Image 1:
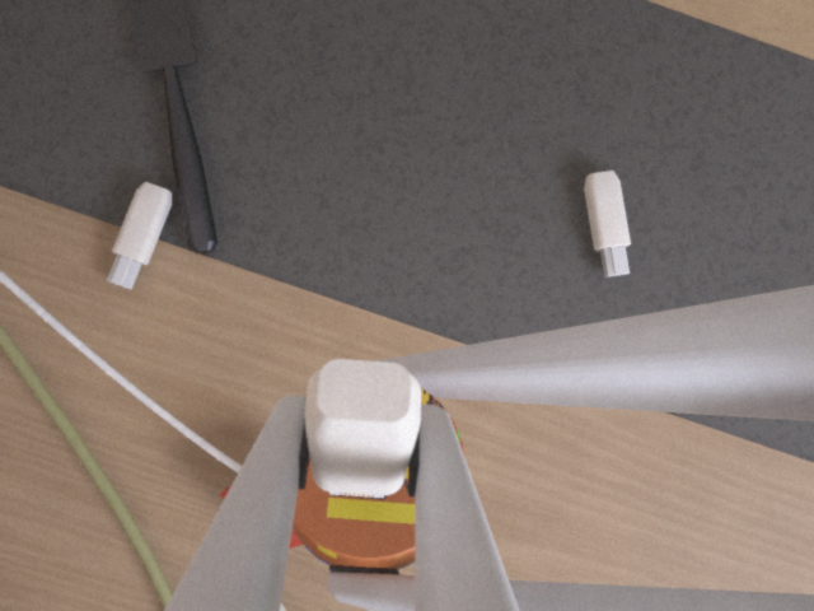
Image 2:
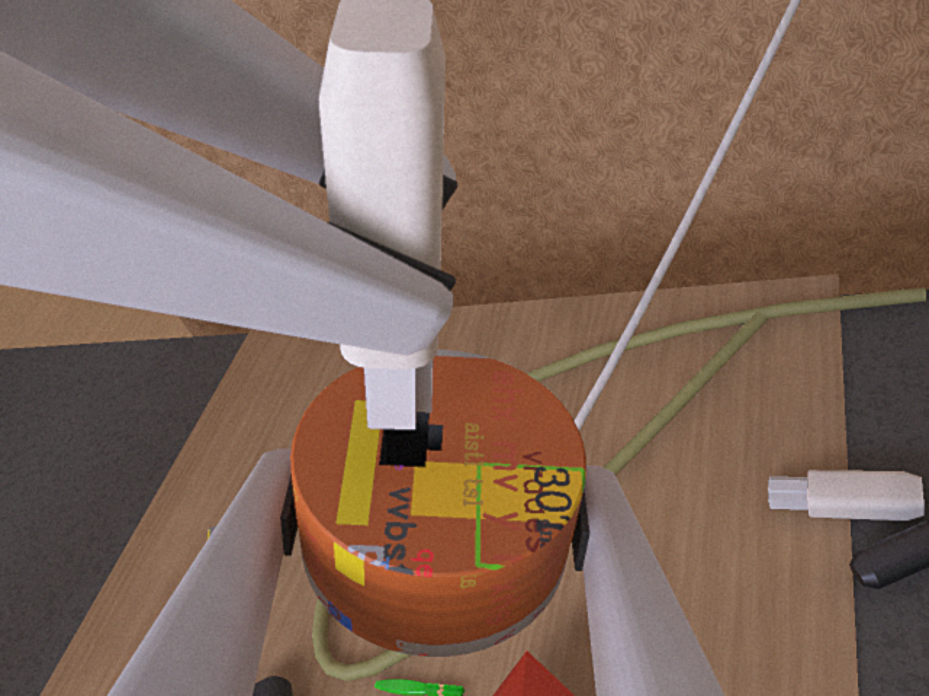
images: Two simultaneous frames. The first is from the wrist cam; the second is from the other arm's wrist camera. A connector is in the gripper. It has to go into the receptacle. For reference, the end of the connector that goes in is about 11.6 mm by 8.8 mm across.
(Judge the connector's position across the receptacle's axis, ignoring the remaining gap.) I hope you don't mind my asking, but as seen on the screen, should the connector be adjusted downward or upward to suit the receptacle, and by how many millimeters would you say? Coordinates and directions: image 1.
Upward, 2 mm
